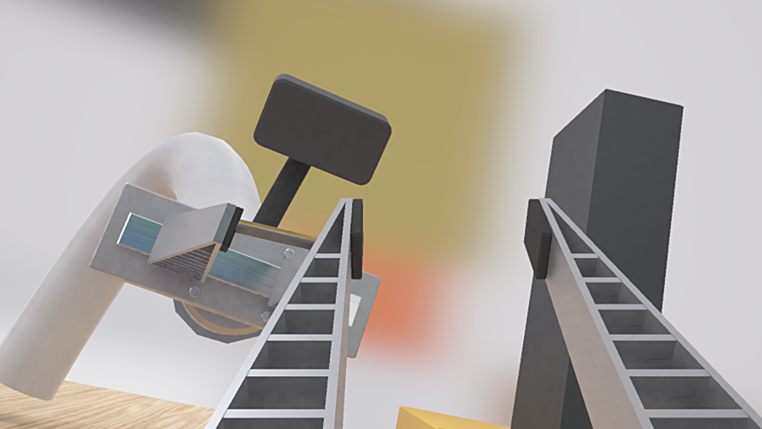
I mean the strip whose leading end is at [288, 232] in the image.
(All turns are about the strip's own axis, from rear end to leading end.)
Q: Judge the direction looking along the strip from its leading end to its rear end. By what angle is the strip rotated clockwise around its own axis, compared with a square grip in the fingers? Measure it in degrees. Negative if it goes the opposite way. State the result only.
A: -7

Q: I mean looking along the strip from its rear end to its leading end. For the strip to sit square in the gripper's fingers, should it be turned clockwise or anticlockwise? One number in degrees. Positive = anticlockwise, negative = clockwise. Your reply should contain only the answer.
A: 7

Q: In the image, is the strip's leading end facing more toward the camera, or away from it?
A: toward

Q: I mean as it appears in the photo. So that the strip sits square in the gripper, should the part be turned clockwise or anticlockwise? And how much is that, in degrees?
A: 7 degrees clockwise
